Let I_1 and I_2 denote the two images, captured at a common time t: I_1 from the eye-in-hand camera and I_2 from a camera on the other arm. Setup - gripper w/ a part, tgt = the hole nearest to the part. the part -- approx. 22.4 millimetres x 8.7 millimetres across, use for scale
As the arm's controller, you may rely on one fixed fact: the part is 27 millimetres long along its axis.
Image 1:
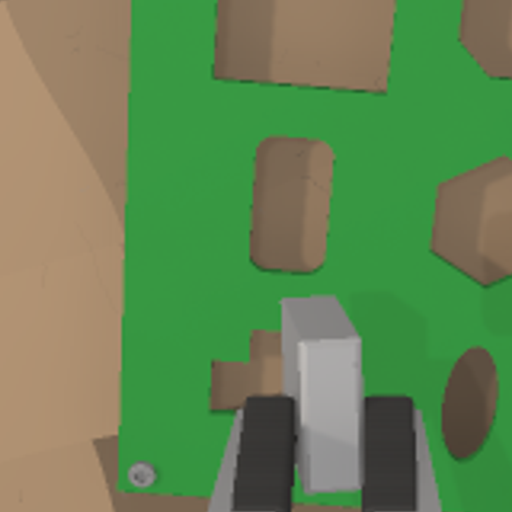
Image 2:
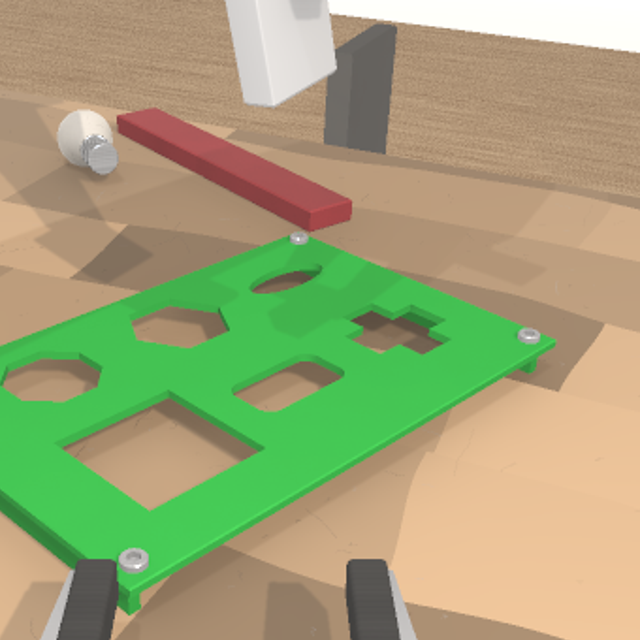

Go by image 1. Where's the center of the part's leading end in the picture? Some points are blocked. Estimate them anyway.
(309, 364)

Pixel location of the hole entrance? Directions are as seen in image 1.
(290, 207)

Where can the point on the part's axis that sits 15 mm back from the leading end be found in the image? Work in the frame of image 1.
(322, 393)

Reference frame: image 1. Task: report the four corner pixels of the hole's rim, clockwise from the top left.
(256, 134), (335, 140), (323, 276), (247, 271)

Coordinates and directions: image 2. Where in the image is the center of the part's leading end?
(291, 89)

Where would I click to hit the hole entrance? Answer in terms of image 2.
(288, 381)

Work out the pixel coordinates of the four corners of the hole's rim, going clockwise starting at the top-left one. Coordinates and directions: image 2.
(224, 389), (306, 350), (351, 373), (269, 415)

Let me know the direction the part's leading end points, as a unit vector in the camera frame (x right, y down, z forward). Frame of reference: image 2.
[0.18, 0.78, 0.60]

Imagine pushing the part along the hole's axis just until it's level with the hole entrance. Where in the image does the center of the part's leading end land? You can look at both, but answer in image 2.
(280, 372)

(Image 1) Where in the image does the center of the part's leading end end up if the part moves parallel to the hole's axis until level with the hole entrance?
(312, 217)

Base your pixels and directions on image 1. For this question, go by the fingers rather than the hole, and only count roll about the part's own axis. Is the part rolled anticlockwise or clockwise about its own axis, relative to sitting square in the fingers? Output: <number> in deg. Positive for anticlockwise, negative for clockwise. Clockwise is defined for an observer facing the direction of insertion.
1

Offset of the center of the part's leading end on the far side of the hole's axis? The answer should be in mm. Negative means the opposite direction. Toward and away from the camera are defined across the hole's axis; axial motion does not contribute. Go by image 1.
2

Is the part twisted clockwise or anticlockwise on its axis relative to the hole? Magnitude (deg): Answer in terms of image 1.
anticlockwise, 5 deg

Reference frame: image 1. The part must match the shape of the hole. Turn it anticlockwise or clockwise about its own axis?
clockwise

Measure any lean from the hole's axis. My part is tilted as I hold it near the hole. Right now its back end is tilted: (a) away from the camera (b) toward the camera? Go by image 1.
b

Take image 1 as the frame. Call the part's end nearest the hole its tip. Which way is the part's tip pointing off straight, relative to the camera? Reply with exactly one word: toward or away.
away

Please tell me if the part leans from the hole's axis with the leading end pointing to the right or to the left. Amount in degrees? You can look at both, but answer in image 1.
left, 7 deg

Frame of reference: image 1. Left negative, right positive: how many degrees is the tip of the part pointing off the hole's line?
-7°

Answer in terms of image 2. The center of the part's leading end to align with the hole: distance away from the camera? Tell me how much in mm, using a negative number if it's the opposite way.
-5
